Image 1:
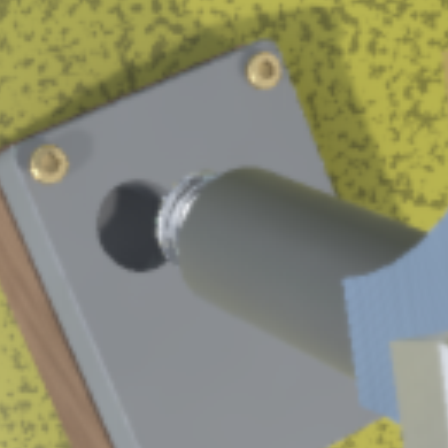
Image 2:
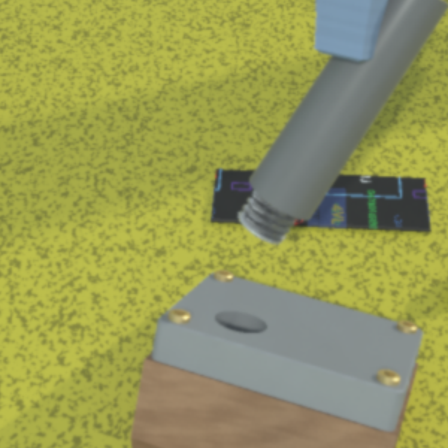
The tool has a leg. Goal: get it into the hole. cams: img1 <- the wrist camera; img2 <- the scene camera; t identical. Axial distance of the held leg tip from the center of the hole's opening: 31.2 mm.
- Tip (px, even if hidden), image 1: (198, 219)
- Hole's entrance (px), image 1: (140, 225)
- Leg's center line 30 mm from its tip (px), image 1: (316, 273)
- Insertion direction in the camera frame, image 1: [-0.31, -0.03, 0.95]
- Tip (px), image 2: (259, 229)
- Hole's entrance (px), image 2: (240, 321)
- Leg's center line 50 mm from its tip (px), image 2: (352, 88)
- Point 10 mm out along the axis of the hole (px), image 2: (247, 291)
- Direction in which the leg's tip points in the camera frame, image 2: [-0.52, 0.80, 0.30]
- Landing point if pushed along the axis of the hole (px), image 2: (239, 325)
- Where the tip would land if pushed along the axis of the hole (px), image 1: (127, 235)
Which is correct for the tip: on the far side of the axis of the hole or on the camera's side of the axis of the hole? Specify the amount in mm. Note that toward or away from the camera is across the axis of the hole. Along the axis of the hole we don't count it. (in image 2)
Camera's side, 3 mm
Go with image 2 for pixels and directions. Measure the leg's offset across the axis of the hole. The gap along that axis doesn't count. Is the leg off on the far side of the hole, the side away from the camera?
No
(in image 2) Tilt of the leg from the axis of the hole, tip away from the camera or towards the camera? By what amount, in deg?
Away, 3°
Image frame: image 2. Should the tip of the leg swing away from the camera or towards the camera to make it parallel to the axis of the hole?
Towards
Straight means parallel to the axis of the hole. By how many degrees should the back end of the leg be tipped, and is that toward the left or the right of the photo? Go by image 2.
21°, toward the left.
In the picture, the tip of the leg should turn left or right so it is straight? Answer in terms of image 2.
right
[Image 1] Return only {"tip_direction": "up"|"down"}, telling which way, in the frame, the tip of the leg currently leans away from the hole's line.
{"tip_direction": "up"}
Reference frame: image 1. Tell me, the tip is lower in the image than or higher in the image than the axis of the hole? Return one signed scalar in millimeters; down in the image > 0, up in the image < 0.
+1
